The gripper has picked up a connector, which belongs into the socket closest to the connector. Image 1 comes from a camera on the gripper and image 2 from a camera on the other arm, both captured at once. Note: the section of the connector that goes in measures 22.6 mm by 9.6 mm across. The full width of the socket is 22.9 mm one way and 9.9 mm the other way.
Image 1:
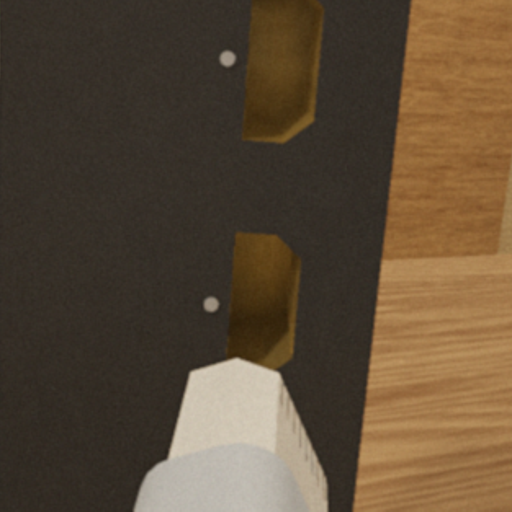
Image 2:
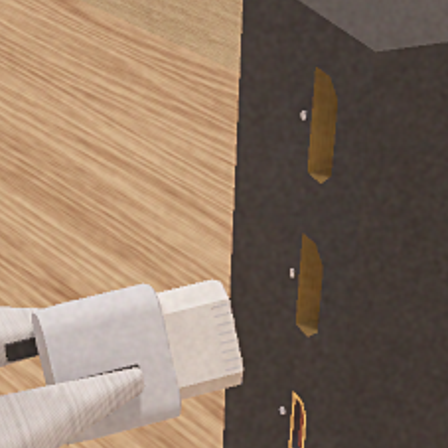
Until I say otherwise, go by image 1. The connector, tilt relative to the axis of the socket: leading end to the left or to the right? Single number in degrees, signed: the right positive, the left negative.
4
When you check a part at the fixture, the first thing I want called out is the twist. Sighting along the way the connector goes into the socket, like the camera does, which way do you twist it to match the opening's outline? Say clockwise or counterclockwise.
clockwise
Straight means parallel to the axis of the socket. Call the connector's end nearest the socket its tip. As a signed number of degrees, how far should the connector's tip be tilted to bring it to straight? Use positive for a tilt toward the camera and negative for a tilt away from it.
-5°
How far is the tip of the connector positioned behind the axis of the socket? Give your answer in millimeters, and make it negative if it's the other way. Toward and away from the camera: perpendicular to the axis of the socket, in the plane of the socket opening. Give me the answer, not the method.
6
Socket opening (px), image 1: (263, 307)
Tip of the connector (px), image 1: (264, 436)
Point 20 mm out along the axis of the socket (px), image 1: (265, 394)
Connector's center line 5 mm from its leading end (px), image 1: (262, 472)
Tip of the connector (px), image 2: (230, 332)
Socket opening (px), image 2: (309, 289)
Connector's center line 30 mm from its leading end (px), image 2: (95, 366)
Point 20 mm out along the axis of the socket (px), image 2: (224, 306)
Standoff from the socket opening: 19 mm
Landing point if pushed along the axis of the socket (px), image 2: (308, 316)
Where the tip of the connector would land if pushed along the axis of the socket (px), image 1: (263, 346)
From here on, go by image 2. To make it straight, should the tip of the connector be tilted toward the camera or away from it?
The tip should be tilted 6° away from the camera.
